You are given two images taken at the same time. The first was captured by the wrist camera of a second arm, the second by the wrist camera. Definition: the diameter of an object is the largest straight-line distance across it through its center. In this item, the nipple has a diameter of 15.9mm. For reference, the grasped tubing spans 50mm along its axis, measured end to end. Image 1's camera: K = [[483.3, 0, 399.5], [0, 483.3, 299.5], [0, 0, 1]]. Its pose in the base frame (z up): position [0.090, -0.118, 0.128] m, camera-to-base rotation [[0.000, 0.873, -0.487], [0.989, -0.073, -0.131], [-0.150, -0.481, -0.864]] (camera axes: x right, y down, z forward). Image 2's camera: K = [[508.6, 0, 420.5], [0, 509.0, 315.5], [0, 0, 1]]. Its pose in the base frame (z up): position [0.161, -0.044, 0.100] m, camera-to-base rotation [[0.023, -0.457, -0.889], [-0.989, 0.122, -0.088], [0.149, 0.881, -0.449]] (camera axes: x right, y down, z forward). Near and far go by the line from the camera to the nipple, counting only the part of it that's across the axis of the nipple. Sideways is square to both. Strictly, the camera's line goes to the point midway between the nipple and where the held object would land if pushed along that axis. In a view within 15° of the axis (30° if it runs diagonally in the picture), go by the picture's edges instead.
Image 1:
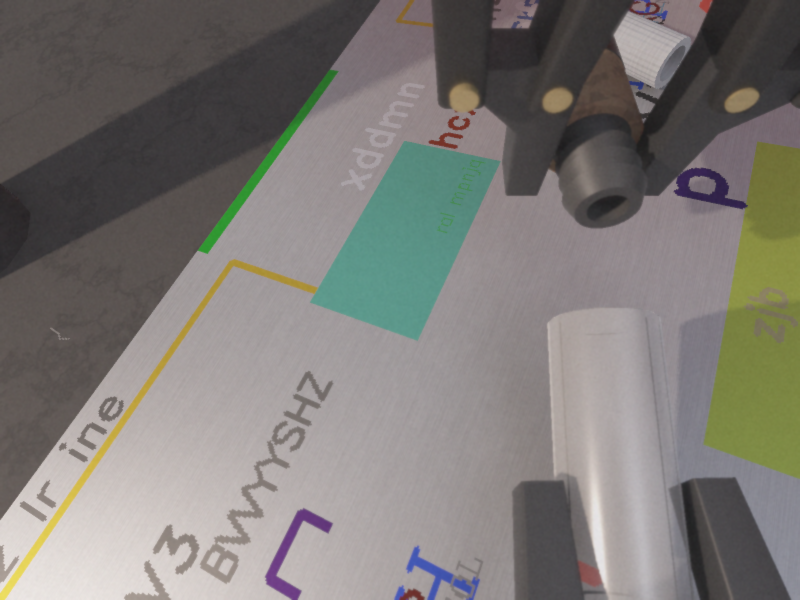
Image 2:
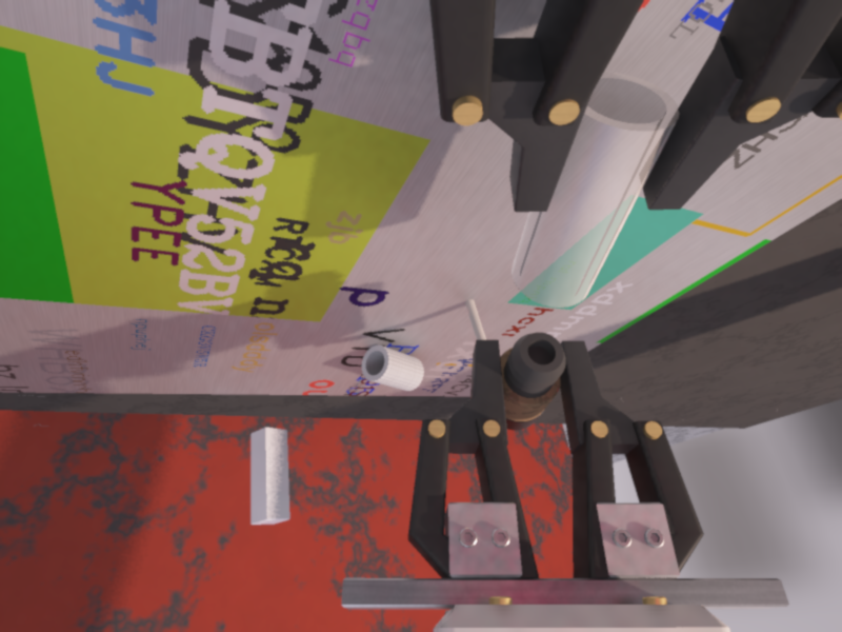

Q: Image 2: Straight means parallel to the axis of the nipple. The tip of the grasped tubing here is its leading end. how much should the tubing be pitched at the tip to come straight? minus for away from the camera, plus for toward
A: -10.7°

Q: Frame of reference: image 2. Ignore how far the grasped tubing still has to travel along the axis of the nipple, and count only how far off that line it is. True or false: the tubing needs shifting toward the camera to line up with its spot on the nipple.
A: True

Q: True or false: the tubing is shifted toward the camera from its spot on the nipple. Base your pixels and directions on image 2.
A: False

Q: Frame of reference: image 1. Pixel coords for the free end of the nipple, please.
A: [607, 208]

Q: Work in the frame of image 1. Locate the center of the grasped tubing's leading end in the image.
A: [601, 322]

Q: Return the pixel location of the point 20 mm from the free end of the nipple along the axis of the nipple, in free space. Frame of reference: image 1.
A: [631, 299]

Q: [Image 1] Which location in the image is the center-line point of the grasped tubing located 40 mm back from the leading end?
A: [619, 541]

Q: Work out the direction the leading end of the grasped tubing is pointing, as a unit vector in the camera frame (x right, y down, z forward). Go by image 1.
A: [0.05, -0.95, 0.32]

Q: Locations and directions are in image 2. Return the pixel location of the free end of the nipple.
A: [541, 351]

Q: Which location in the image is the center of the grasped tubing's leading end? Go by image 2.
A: [550, 277]

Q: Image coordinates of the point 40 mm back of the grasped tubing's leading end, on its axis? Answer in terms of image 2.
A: [604, 145]

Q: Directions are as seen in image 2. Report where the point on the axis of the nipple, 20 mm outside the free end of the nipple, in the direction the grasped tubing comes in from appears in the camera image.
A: [560, 320]

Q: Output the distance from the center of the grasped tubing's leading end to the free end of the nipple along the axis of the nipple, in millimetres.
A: 17.5 mm

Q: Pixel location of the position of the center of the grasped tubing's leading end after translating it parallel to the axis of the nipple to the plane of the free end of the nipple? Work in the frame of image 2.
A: [535, 308]

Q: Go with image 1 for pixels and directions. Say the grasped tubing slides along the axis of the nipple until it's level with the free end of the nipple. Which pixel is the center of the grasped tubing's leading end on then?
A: [585, 250]

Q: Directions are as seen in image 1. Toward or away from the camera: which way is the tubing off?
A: Away from the camera

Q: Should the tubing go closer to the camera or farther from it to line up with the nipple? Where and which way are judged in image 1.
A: Closer
